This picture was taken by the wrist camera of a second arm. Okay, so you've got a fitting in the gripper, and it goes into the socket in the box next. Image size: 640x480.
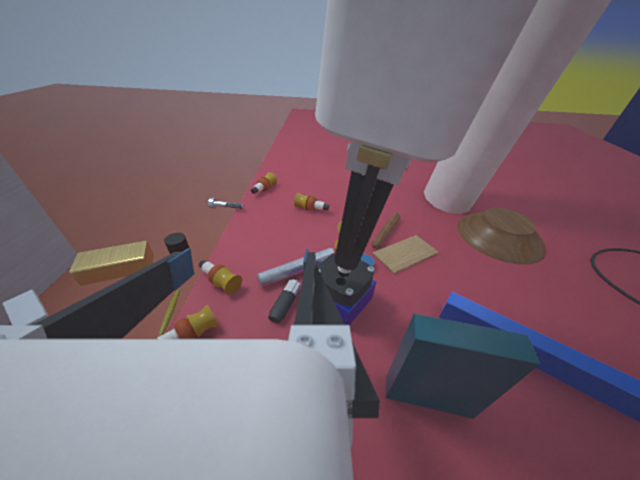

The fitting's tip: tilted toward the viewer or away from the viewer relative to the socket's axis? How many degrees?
Can't tell exactly from this view: somewhere between 17.0 degrees toward and 16.0 degrees away. I'd look again from closer, or from another side.
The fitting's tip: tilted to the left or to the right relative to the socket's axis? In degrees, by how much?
Hard to tell from this view: somewhere between 30.0 degrees left and 3.0 degrees right. I'd look again from closer, or from another side.
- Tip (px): (343, 273)
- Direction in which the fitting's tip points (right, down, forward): [-0.08, 0.72, 0.69]
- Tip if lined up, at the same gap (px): (342, 272)
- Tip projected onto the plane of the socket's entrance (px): (342, 281)
